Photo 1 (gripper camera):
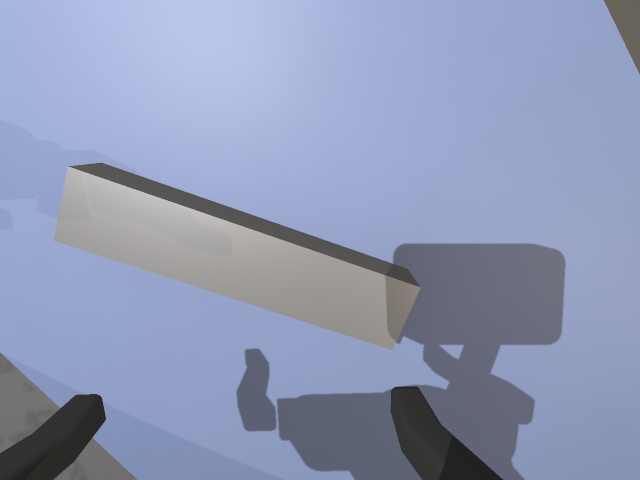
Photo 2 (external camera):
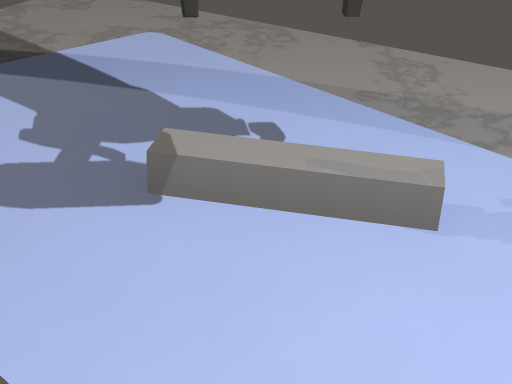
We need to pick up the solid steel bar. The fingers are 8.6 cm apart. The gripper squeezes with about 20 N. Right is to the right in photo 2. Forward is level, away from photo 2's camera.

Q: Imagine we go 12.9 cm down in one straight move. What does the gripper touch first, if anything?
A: The solid steel bar
